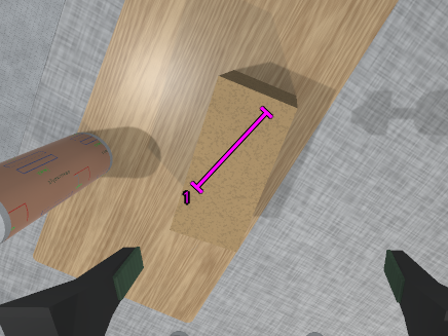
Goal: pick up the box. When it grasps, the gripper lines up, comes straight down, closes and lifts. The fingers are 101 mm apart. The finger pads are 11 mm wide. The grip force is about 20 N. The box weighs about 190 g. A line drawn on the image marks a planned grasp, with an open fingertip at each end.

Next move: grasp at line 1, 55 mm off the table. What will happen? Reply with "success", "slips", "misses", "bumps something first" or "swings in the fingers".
bumps something first
